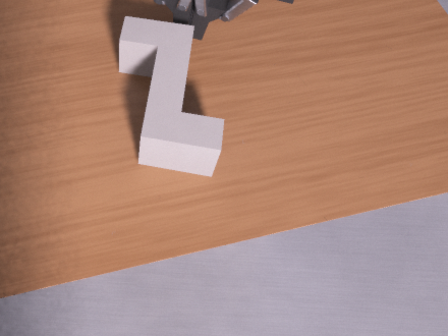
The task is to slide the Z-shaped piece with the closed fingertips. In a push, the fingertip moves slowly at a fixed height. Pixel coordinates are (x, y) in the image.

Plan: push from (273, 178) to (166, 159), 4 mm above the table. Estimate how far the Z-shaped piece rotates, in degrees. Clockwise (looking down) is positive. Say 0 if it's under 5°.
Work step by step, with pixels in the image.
In the image, it goes mostly left.
The center of mass is at (166, 93). Projected to the push's height, it's at (165, 104).
The push's line passes below the center of mass.
Pushing left, below the center of mass, turns it clockwise.
Answer: 43
